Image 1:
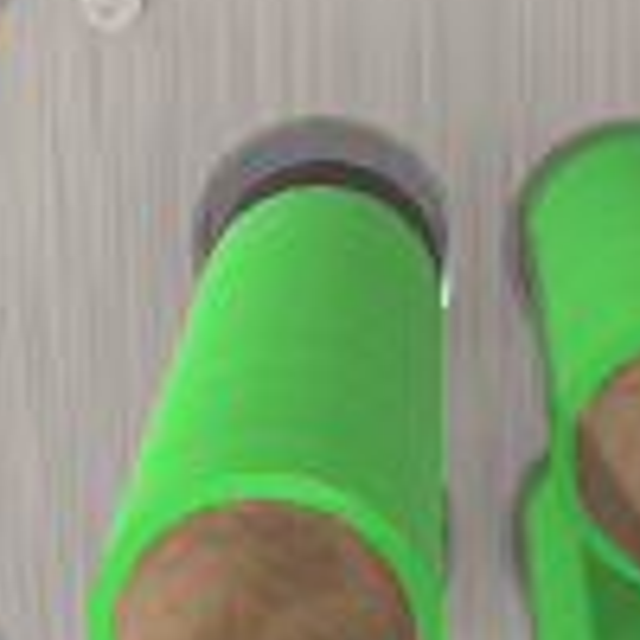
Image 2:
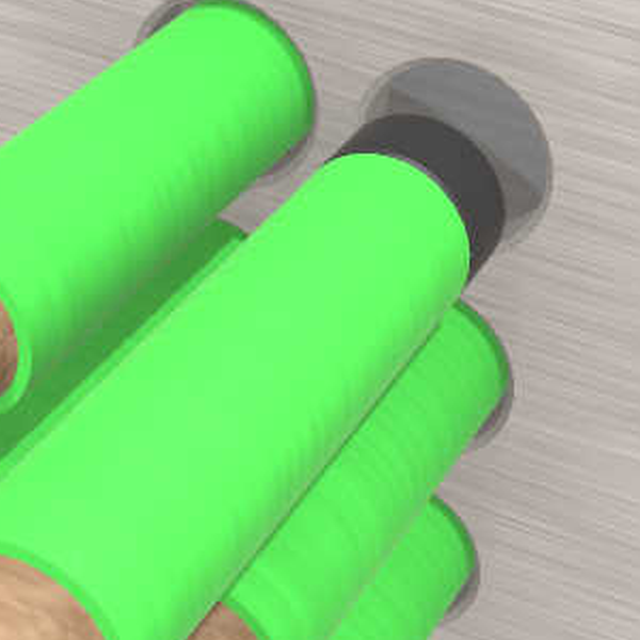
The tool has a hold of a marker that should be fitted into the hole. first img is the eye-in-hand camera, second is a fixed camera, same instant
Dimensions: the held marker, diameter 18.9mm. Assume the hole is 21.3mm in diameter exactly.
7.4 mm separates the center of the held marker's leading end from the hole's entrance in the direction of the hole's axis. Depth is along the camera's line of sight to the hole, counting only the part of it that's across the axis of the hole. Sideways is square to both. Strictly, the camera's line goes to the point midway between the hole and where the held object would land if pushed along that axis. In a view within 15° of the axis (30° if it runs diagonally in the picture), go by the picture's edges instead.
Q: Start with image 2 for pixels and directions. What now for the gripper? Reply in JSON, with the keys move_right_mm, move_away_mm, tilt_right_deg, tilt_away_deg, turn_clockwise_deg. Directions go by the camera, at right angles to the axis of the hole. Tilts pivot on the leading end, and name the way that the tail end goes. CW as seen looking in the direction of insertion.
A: {"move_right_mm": -0.4, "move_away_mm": -0.6, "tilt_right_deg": 0, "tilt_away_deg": 0, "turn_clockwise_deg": 0}
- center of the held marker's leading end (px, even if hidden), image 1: (327, 268)
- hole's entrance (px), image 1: (324, 247)
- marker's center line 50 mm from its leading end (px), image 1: (292, 464)
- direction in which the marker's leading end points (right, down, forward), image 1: [0.00, -0.45, 0.89]
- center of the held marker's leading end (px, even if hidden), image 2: (422, 195)
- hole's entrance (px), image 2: (449, 161)
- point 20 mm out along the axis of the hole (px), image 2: (374, 242)
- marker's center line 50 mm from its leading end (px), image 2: (197, 445)
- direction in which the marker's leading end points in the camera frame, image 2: [0.41, -0.52, 0.75]
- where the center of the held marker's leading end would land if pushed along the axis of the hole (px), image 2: (448, 166)
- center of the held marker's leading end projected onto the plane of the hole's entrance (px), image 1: (331, 246)
